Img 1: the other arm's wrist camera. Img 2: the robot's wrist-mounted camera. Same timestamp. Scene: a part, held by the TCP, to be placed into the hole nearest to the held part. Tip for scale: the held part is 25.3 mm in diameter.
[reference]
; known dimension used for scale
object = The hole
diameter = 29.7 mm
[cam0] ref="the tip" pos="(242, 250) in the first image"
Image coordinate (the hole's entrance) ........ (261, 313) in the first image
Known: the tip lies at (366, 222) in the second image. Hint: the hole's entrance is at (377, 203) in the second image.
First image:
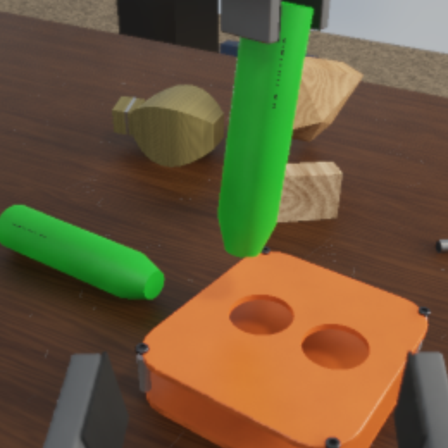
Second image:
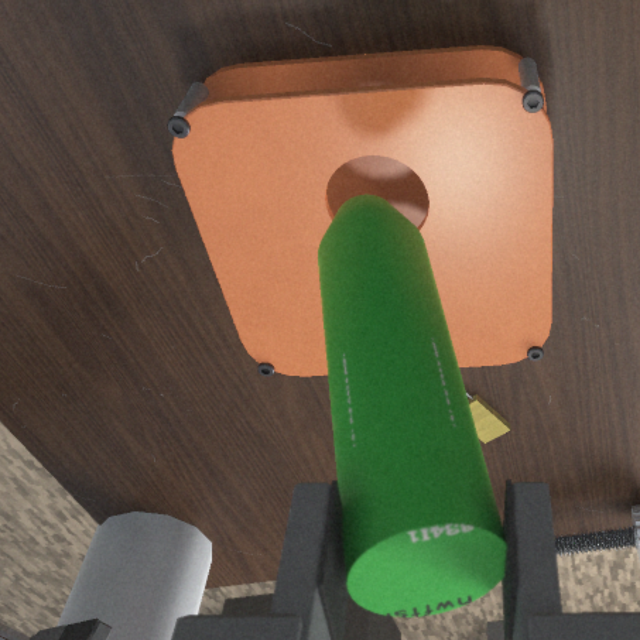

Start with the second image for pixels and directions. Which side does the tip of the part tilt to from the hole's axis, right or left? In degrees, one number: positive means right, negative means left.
-10
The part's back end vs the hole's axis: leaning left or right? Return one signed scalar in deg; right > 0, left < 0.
10
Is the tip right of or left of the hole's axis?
Left
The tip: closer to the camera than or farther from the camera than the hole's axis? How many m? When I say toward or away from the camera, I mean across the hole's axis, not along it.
Closer, 0.0120 m
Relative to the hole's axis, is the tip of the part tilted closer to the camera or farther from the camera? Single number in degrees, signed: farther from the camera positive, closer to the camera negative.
2
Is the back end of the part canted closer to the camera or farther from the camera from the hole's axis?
Closer
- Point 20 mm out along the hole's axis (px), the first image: (263, 277)
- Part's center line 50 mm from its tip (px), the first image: (259, 137)
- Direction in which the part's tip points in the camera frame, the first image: [-0.17, 0.89, 0.42]
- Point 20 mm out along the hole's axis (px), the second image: (371, 242)
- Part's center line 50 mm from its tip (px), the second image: (390, 356)
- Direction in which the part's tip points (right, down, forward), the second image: [-0.19, -0.69, 0.70]
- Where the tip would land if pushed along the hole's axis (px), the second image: (375, 164)
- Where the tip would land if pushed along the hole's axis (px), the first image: (241, 303)
